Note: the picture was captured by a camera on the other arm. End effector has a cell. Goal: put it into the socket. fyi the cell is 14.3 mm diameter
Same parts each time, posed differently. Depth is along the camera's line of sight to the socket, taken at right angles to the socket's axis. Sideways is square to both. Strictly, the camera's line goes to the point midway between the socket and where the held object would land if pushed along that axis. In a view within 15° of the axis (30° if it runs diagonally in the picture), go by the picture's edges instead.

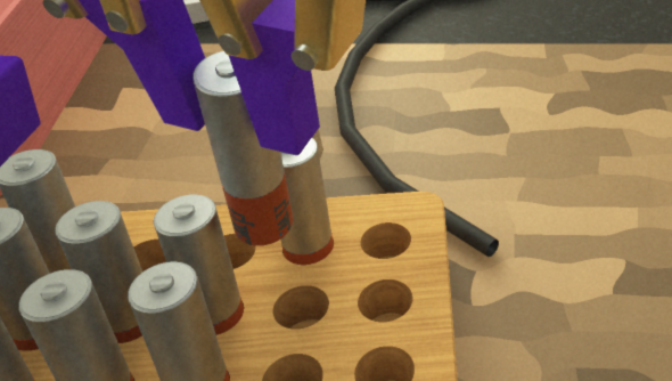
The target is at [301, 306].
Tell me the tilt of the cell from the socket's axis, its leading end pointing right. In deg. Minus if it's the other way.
0
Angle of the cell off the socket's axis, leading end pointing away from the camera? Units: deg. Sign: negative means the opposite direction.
9
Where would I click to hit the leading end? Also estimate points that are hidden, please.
[263, 223]
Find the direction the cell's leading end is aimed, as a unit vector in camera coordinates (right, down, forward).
[-0.05, 0.73, 0.69]

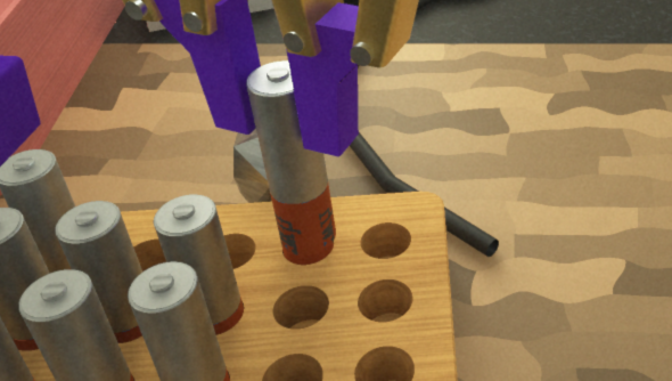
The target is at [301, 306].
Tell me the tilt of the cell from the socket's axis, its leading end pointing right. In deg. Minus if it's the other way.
0
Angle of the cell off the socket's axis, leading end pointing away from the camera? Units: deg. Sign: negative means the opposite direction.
0
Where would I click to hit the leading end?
[308, 236]
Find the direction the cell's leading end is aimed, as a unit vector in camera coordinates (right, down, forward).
[0.01, 0.81, 0.58]

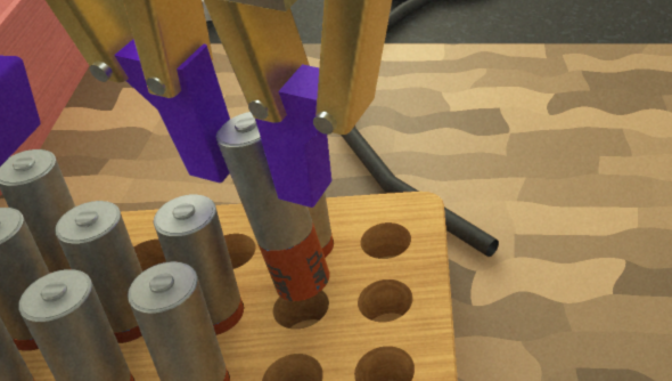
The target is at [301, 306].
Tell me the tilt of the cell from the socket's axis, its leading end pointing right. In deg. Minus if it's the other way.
6
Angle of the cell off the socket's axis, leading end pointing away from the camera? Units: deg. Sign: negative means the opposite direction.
-5
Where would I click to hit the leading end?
[303, 281]
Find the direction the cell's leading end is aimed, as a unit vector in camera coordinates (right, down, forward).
[0.14, 0.83, 0.54]

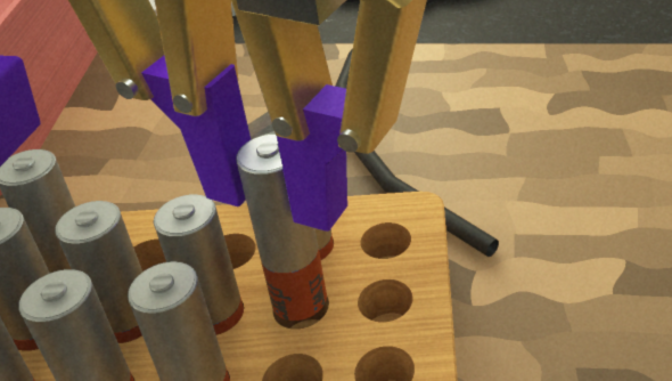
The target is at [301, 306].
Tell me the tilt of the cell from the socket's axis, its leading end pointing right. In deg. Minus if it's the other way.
0
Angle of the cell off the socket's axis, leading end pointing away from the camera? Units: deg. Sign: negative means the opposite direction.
0
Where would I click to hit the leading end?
[299, 299]
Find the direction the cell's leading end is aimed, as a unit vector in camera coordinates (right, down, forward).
[0.01, 0.81, 0.58]

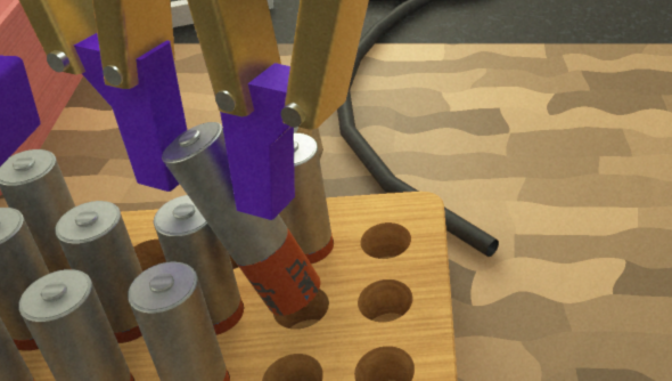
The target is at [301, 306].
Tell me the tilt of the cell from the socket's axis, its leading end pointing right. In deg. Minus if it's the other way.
17
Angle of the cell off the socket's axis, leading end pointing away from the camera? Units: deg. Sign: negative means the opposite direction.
-10
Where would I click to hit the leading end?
[295, 294]
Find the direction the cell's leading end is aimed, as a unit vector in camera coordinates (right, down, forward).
[0.34, 0.80, 0.50]

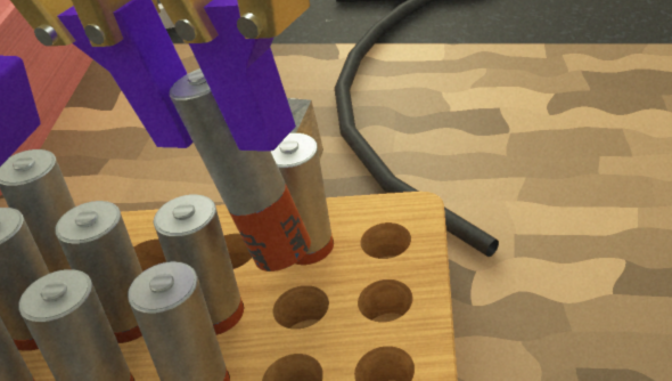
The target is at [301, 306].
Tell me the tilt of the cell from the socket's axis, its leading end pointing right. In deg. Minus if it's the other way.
10
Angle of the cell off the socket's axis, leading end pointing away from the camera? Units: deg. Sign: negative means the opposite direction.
-8
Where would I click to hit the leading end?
[283, 251]
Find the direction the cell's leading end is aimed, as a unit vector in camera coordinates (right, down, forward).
[0.22, 0.83, 0.51]

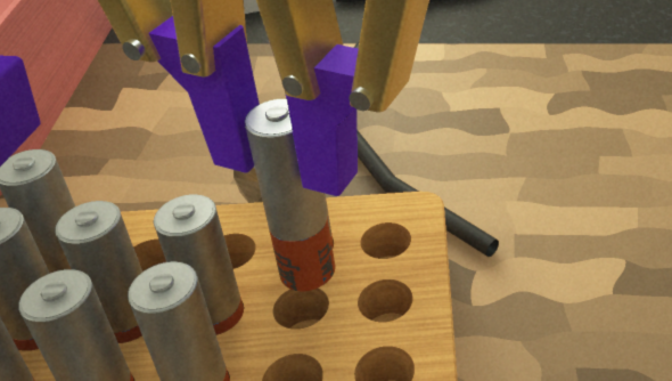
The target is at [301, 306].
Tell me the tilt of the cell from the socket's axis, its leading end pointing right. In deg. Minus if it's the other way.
0
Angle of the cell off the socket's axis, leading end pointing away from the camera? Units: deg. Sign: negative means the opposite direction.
0
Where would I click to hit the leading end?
[307, 271]
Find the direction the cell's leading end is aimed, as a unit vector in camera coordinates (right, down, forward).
[0.01, 0.81, 0.58]

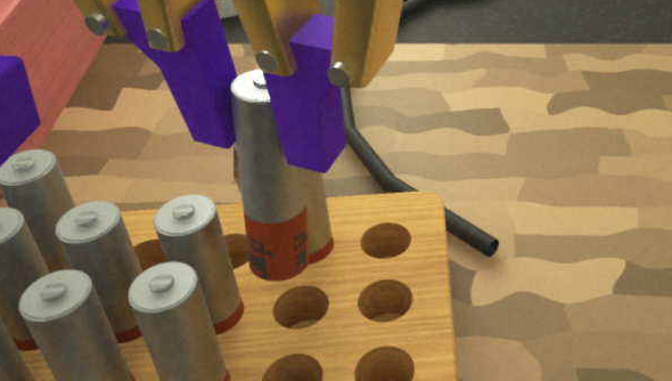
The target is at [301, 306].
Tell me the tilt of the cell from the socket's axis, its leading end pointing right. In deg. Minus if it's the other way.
-6
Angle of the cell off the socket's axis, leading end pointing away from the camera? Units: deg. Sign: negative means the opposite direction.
-3
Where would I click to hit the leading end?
[279, 261]
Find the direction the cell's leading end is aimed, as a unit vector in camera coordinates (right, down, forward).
[-0.07, 0.86, 0.51]
